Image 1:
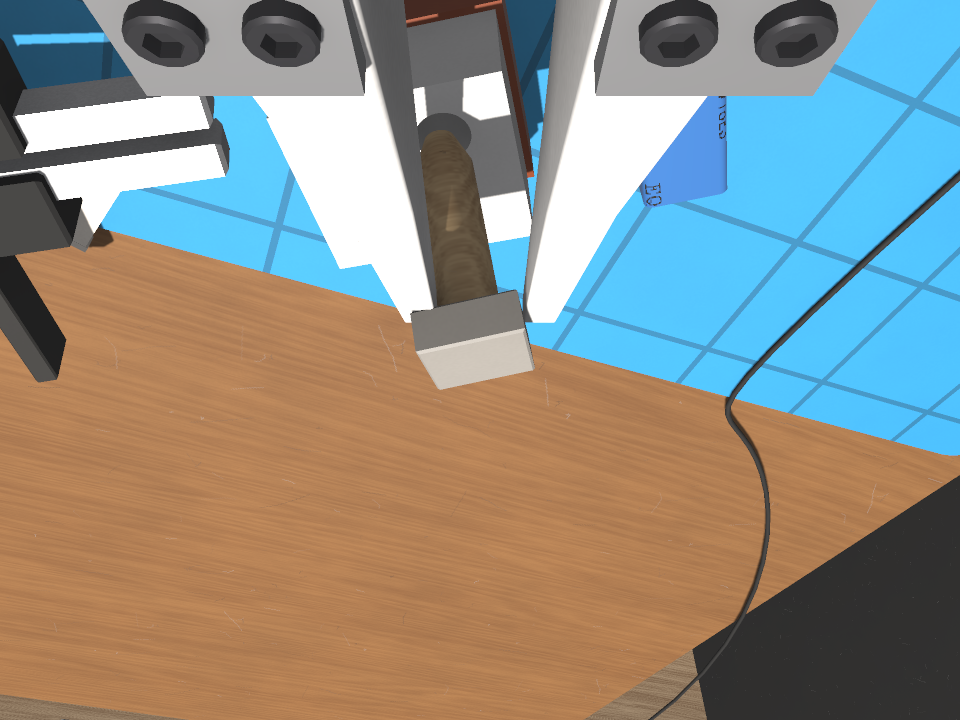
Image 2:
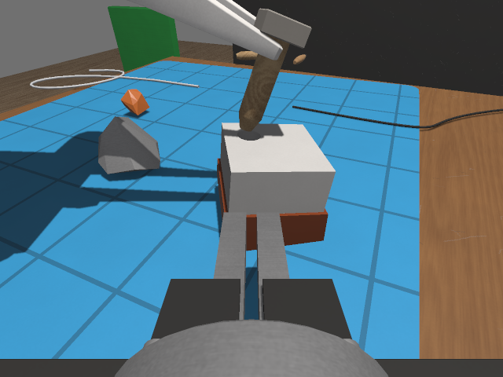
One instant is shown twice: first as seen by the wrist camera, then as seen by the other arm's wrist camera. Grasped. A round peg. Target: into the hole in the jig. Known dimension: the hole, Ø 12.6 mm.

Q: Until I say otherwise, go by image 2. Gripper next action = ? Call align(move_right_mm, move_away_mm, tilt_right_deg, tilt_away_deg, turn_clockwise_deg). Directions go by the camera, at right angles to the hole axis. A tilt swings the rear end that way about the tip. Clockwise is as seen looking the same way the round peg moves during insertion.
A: align(2.1, 0.8, -14, -7, 0)
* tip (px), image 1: (439, 139)
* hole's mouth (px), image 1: (443, 136)
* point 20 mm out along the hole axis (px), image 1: (444, 197)
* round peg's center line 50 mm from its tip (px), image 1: (476, 347)
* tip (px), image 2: (245, 128)
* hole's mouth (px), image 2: (249, 135)
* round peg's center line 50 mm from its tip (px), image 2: (281, 25)
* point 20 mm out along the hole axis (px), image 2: (252, 98)
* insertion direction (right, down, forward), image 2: [-0.09, 0.81, 0.58]
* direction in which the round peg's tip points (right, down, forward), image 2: [-0.33, 0.83, 0.45]
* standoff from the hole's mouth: 3.8 mm
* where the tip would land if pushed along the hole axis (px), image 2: (245, 135)
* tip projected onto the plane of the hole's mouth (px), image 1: (439, 129)
